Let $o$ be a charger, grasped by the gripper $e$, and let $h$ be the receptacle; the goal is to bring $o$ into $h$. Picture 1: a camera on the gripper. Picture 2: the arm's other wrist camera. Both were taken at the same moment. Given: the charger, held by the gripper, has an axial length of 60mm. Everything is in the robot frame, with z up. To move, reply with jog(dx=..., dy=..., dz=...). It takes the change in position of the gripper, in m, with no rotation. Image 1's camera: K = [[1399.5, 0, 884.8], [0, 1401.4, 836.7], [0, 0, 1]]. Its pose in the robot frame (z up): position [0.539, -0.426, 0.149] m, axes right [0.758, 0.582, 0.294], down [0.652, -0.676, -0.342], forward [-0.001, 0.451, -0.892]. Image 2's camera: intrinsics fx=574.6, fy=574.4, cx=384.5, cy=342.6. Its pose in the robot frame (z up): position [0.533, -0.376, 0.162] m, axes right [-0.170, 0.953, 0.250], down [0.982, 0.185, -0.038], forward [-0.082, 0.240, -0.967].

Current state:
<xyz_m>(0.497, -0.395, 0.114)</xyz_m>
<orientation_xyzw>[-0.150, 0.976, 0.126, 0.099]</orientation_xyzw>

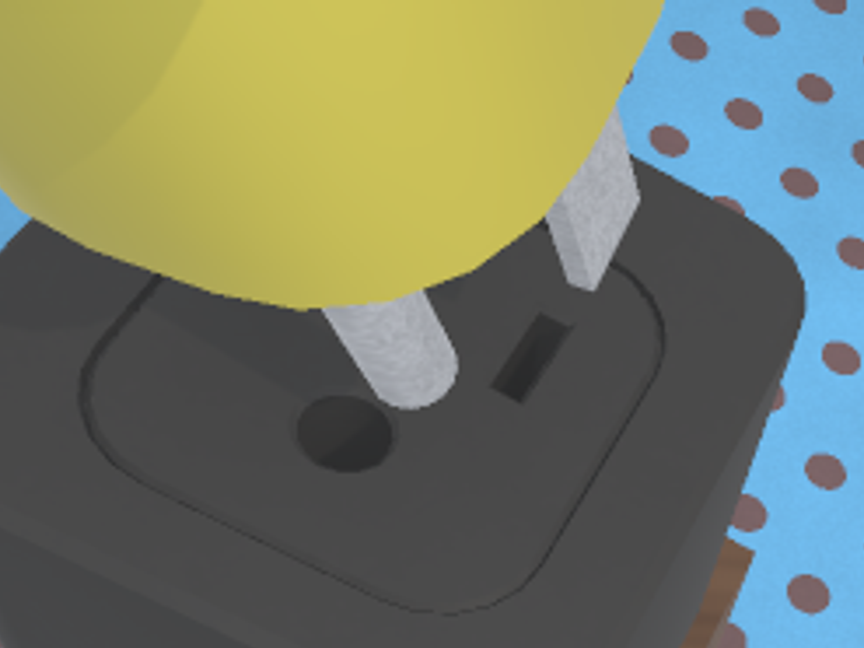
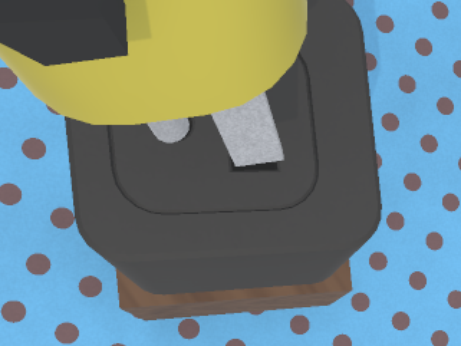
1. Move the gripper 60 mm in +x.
jog(dx=0.060, dy=0.000, dz=0.000)

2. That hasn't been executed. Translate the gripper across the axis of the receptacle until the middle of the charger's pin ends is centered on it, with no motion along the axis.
jog(dx=-0.004, dy=-0.001, dz=0.000)
